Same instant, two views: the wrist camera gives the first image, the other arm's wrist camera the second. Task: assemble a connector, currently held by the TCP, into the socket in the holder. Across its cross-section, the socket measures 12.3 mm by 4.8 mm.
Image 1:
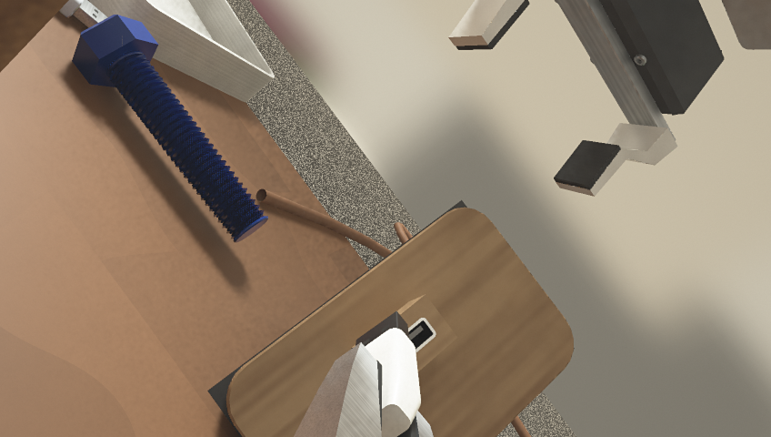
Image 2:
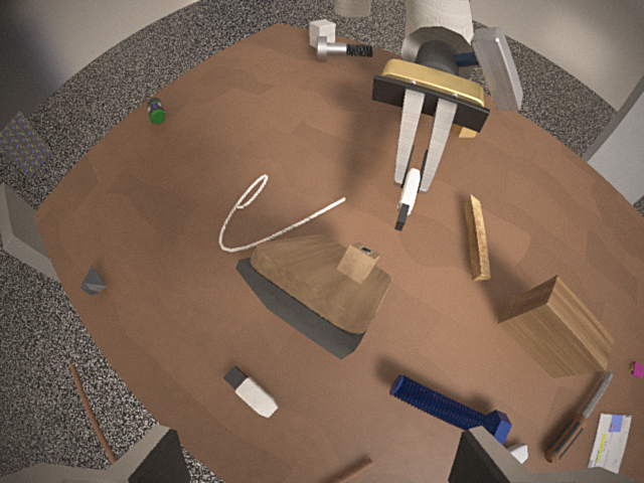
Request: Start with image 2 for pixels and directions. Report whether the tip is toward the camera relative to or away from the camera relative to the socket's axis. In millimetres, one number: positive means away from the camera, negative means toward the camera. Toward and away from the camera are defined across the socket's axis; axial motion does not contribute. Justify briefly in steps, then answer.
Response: Image 2: tip at (399, 226), socket at (366, 249)
Image 1: tip at (381, 332), socket at (411, 340)
Let g be the gap along the axis, d the offset away from image 2's camera, and s the offset to the right in image 2
s ≈ 9.5 mm
In image 2 it looks 21.2 mm out along the axis: 0.98 g + 0.18 d - 0.01 s = 21.2
In image 1 it looks -6.3 mm out along the axis: 0.32 g - 0.83 d - 0.46 s = -6.3
Solving: g = 19.9 mm, d = 10.0 mm
Answer: 10.0

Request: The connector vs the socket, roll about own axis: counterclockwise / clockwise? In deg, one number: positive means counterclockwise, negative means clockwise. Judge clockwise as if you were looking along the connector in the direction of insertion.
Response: 3

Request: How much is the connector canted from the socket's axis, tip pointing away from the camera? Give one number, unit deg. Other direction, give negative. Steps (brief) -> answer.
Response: If it were straight, the connector would be seen about 87° from end-on
It's seen about 118° from end-on
Its rear end leans 118 - 87 = 31° away from the camera, so its tip points toward the camera
Answer: -31

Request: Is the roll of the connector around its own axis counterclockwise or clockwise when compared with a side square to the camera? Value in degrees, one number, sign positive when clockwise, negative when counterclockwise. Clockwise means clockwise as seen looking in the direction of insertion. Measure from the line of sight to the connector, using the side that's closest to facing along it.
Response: -3

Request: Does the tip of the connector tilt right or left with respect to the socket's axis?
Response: Right

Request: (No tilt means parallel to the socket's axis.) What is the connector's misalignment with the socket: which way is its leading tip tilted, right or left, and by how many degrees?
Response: Right, 11 degrees
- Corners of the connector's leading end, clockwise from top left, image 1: (355, 339), (396, 310), (408, 324), (367, 353)
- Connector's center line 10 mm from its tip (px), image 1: (381, 351)
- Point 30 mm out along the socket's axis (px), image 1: (454, 330)
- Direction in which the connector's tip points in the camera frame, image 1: [0.00, -0.23, 0.97]
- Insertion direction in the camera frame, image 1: [-0.27, 0.27, 0.92]
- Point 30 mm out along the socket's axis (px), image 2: (393, 201)
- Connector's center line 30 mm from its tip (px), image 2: (410, 185)
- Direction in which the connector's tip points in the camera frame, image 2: [-0.36, 0.88, -0.32]
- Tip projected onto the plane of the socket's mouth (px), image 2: (382, 255)
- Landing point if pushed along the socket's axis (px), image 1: (361, 339)

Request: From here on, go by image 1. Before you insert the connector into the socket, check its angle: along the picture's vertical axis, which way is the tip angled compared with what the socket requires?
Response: Up

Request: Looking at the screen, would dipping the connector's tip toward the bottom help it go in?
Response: Yes
